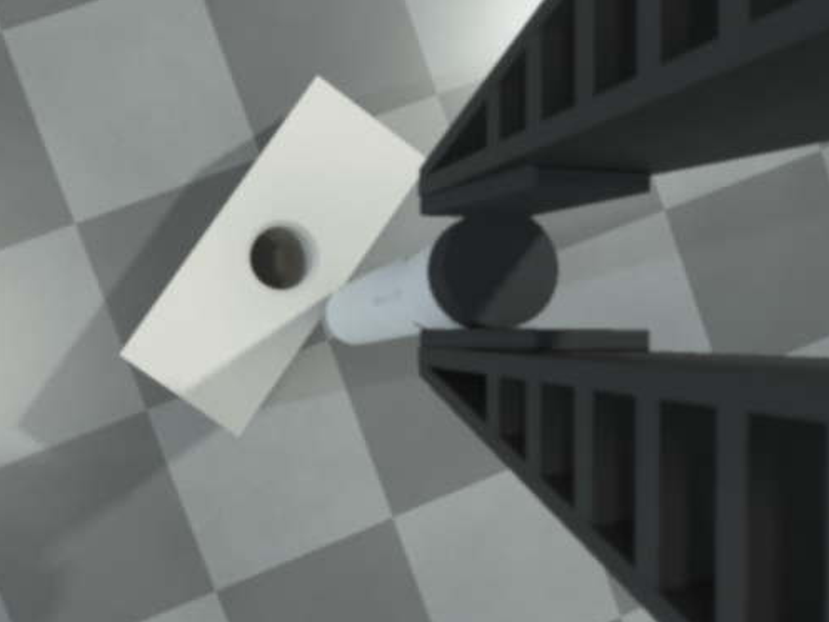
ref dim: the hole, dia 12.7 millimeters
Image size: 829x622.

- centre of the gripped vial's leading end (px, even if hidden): (355, 314)
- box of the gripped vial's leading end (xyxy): [327, 286, 381, 341]
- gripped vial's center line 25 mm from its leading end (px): (395, 300)
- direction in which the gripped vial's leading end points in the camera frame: [-0.14, 0.06, 0.99]
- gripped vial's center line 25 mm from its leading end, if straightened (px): (393, 313)
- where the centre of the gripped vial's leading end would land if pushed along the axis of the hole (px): (352, 314)
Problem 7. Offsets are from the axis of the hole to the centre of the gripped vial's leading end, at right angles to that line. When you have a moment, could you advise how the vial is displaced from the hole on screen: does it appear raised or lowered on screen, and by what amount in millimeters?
Lowered, 11 mm
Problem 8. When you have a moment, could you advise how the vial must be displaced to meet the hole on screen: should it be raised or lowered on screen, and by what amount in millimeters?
Raised, 11 mm
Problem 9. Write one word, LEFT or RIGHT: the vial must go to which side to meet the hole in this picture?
LEFT
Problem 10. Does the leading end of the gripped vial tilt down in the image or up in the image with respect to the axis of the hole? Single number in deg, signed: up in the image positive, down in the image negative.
-5
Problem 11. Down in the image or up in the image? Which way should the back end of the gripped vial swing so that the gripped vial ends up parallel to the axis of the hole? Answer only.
down
